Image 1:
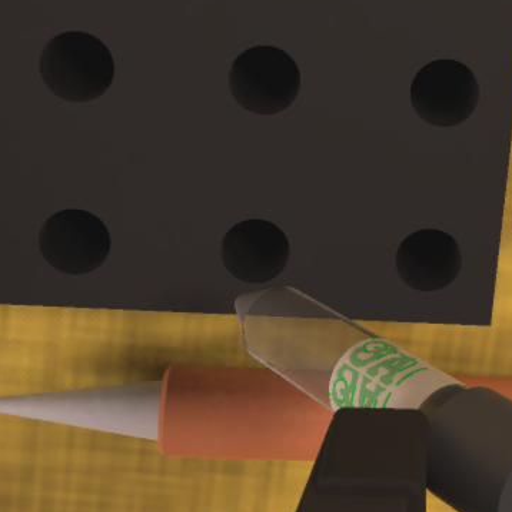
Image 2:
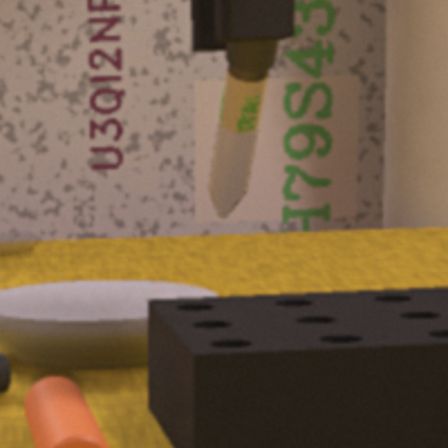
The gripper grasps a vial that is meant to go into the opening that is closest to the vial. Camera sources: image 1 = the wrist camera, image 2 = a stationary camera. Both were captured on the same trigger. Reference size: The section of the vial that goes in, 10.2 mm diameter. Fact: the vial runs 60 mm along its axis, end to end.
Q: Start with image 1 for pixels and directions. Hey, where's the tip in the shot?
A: (243, 302)
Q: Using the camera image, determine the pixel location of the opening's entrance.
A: (255, 251)
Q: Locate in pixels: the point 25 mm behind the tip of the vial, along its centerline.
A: (345, 367)
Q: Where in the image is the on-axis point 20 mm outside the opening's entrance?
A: (248, 298)
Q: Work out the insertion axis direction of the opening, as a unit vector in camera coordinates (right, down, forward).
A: [-0.11, -0.27, 0.96]
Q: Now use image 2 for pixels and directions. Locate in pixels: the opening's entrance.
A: (211, 324)
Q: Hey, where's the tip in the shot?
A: (222, 215)
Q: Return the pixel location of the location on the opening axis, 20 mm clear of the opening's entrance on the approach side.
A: (211, 248)
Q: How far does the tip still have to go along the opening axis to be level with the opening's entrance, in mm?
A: 28.3 mm
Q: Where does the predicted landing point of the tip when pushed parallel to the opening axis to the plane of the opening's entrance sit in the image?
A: (222, 323)
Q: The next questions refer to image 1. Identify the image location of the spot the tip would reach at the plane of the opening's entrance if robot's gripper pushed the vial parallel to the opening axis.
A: (254, 234)
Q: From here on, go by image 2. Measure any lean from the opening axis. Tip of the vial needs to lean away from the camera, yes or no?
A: No
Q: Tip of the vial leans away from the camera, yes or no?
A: Yes
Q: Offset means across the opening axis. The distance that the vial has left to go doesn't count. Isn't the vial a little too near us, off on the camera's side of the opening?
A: No
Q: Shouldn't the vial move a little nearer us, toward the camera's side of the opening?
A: Yes
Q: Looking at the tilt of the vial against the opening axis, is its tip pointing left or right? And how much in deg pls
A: 8° left
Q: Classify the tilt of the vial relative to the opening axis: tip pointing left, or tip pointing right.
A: Left
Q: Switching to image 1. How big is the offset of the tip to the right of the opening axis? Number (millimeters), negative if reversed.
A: -0.6
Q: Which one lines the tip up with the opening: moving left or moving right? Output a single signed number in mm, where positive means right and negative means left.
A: 0.6
